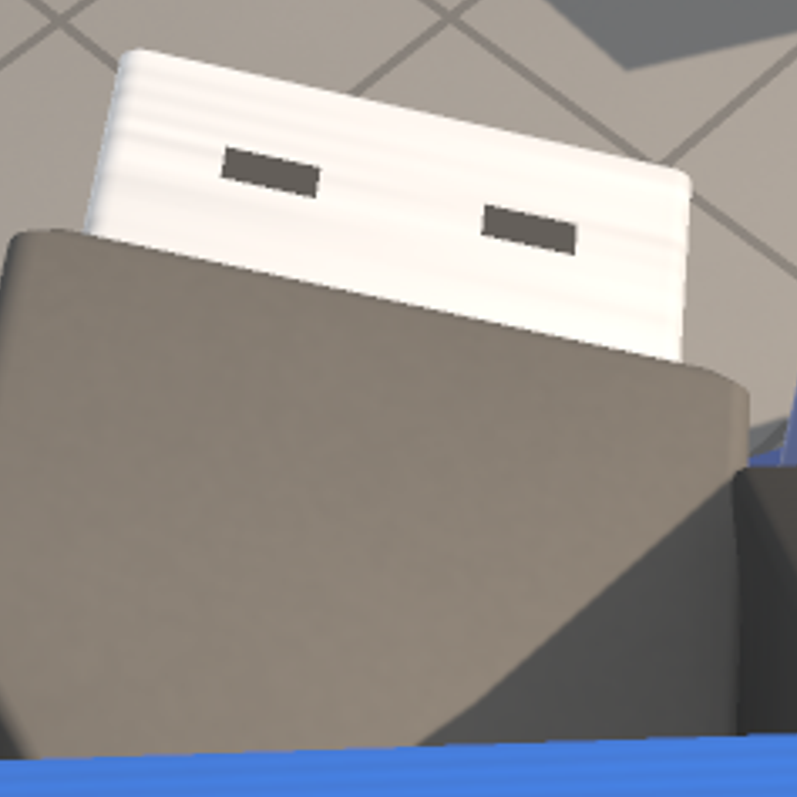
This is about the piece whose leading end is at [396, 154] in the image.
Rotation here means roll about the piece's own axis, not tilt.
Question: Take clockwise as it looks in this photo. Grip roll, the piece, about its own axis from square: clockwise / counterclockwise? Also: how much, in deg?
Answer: clockwise, 12°
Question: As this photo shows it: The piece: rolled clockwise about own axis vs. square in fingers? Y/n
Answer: yes
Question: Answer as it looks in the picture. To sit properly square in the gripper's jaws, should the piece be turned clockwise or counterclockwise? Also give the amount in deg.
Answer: counterclockwise, 12°
